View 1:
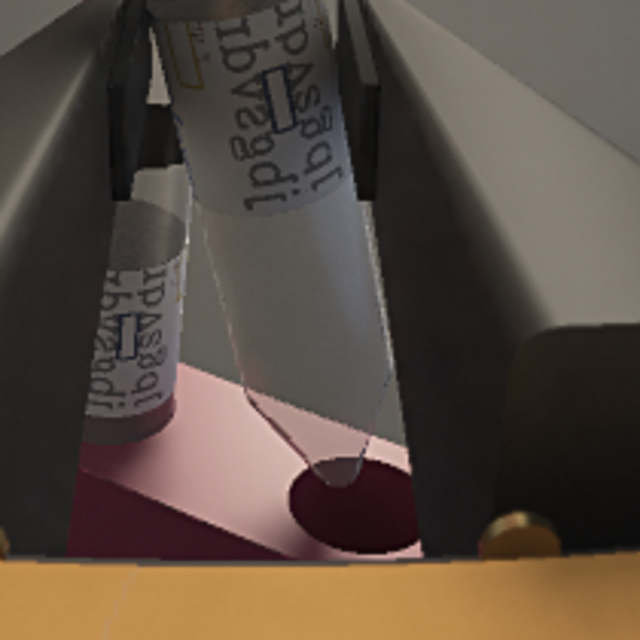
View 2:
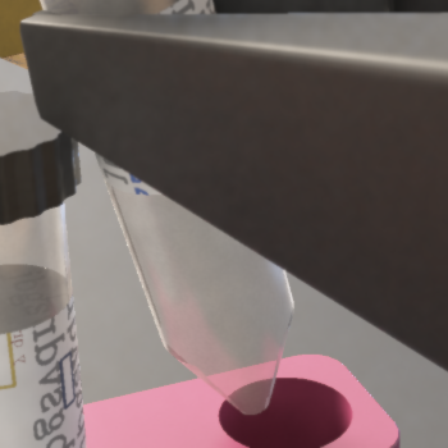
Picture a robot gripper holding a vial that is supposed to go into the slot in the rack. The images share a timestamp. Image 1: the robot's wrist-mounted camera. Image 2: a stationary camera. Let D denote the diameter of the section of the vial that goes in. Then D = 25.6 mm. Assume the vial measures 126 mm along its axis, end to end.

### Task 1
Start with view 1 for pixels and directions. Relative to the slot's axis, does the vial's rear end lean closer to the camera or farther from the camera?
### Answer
closer
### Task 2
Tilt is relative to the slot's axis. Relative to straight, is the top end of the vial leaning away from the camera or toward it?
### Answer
It leans 3.5 degrees toward the camera.
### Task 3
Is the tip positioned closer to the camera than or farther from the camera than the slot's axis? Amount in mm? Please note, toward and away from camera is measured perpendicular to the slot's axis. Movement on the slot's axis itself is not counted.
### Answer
farther, 4.0 mm
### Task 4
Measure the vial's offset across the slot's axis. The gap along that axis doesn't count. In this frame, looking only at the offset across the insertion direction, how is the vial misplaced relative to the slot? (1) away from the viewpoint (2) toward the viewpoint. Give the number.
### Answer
1
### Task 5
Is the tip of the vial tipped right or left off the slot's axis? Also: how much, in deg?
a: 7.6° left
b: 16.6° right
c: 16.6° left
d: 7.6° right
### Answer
b
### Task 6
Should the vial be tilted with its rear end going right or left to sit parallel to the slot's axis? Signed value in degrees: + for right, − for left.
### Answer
16.6
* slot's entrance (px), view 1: [361, 503]
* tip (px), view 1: [340, 474]
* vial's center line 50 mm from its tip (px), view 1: [288, 241]
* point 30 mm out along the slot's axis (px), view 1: [387, 368]
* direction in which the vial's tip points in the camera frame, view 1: [0.20, 0.91, 0.37]
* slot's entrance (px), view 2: [285, 413]
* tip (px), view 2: [253, 402]
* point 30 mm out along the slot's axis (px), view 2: [281, 277]
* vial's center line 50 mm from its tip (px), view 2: [191, 204]
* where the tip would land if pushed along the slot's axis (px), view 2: [253, 413]
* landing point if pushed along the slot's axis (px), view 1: [338, 485]
